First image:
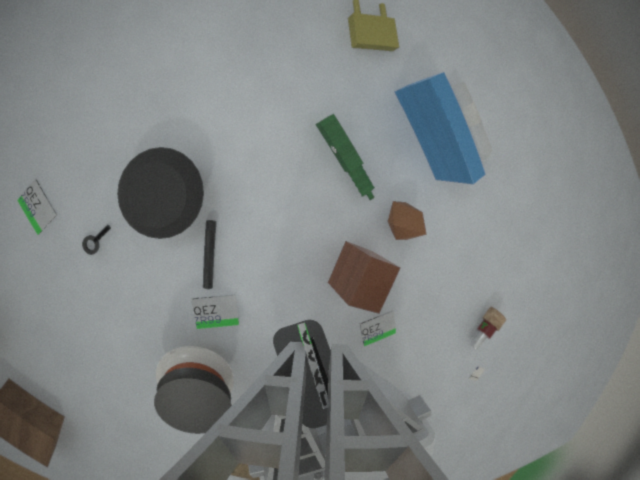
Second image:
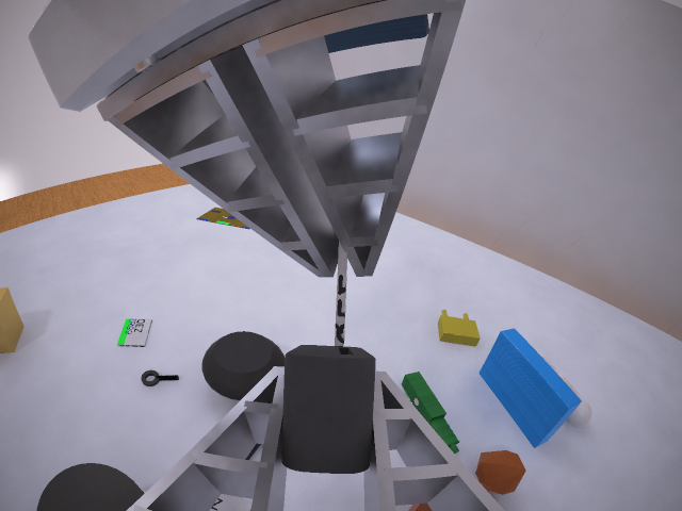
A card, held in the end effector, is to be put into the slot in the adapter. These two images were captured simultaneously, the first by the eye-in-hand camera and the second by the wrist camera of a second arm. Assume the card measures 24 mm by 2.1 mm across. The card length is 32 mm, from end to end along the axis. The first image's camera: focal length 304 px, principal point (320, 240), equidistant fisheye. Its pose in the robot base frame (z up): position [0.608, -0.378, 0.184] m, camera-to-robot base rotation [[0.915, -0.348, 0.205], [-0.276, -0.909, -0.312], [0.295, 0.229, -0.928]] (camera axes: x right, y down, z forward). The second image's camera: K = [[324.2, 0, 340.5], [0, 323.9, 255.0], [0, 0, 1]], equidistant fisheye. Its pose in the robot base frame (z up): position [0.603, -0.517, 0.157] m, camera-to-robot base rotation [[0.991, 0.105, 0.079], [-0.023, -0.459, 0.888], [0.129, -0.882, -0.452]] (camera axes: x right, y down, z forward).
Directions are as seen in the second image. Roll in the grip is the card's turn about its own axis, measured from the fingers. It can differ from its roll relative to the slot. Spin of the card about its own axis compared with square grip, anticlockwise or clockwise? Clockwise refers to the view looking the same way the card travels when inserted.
Anticlockwise
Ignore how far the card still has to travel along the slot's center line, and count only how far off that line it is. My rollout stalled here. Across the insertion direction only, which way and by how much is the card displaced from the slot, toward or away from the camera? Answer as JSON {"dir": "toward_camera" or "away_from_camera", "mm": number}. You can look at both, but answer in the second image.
{"dir": "away_from_camera", "mm": 2.0}
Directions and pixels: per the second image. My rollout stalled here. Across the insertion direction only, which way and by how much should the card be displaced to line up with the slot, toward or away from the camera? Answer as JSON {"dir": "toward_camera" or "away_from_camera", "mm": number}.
{"dir": "toward_camera", "mm": 2.0}
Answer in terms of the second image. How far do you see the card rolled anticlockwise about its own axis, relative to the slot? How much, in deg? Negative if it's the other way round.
-3
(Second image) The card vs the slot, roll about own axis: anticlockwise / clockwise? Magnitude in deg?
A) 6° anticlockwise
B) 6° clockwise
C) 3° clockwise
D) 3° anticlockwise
C
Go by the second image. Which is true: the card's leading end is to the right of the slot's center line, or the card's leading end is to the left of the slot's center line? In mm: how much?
Left, 1.4 mm
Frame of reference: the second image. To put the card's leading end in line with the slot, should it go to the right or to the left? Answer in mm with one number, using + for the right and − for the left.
+1.4
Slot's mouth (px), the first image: (320, 369)
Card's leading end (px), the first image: (314, 365)
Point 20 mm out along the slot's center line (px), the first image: (321, 370)
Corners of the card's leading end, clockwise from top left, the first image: (303, 335), (308, 333), (327, 394), (321, 396)
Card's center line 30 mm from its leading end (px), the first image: (313, 366)
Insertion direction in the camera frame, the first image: [-0.01, 0.39, 0.92]
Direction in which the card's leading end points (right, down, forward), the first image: [-0.01, 0.39, 0.92]
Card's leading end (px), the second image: (340, 344)
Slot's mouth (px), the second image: (345, 350)
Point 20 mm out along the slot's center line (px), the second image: (348, 276)
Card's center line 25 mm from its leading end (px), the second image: (343, 254)
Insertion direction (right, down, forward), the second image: [-0.04, 0.97, -0.22]
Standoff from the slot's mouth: 1.6 mm
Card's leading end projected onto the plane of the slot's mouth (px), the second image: (339, 349)
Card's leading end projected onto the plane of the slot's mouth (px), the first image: (314, 365)
